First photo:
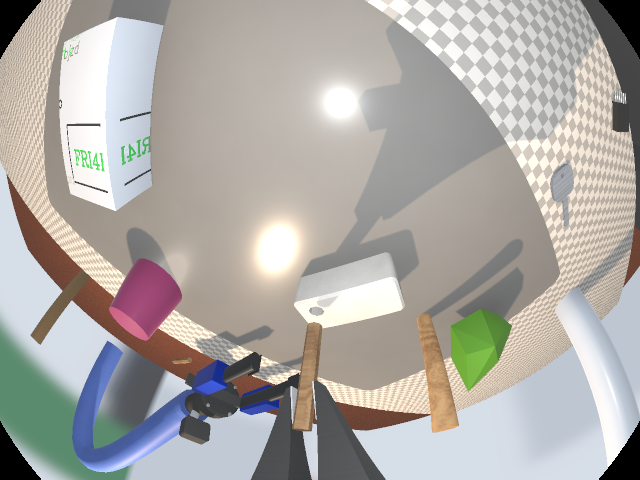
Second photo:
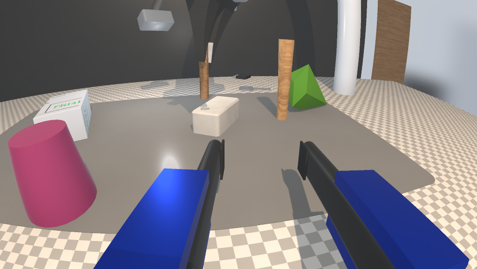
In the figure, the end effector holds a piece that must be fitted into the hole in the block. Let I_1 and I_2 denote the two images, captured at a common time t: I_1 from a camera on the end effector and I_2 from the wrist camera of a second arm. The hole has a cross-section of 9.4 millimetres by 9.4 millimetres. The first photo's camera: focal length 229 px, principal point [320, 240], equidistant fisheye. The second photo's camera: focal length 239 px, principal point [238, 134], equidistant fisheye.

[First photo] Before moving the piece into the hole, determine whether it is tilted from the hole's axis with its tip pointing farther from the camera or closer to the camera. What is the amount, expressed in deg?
0°
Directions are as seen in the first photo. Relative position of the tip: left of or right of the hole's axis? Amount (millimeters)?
0 mm
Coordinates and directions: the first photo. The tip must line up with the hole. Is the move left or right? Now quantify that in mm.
0 mm
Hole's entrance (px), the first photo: [316, 311]
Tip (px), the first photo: [314, 326]
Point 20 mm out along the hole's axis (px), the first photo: [313, 337]
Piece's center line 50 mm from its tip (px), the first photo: [305, 405]
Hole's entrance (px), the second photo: [204, 108]
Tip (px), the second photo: [204, 98]
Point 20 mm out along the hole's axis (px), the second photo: [204, 90]
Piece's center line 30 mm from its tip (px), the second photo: [203, 70]
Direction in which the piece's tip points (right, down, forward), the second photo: [-0.02, 0.91, 0.41]
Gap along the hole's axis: 12 mm
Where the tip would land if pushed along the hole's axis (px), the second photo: [205, 108]
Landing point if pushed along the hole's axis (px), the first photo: [316, 311]
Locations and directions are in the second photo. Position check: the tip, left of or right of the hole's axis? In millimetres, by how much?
0 mm
